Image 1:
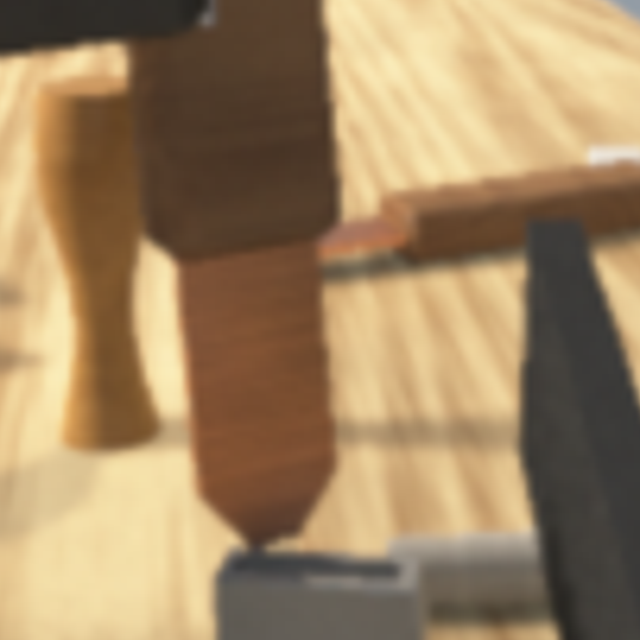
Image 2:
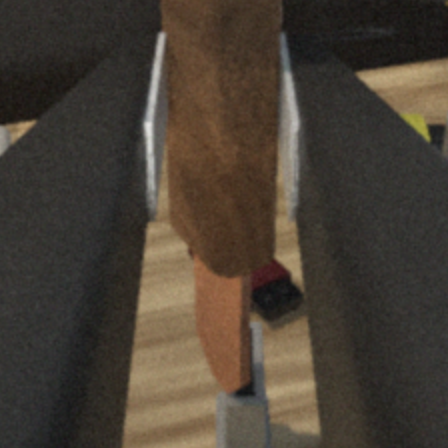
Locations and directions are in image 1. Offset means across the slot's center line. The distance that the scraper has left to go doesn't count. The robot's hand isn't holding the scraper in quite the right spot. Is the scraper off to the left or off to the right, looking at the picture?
It's off to the left.

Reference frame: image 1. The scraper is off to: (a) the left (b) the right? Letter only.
a

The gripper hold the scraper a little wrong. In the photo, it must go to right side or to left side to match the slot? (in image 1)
Right side

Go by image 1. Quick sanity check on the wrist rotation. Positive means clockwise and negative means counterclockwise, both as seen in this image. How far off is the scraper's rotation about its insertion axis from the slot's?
-32°

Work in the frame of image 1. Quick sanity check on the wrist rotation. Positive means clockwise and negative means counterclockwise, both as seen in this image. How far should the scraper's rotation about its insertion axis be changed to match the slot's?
32°

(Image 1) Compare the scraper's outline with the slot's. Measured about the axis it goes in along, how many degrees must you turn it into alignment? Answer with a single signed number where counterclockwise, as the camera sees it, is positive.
-32 degrees

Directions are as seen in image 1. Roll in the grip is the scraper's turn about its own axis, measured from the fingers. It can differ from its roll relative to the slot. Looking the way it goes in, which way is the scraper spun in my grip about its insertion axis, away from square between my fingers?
Counterclockwise

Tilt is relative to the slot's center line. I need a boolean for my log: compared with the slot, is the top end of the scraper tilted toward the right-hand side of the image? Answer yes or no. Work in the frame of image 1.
no

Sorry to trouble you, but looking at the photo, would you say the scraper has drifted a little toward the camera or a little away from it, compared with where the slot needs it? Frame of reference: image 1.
away

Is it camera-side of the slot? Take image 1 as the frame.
No.
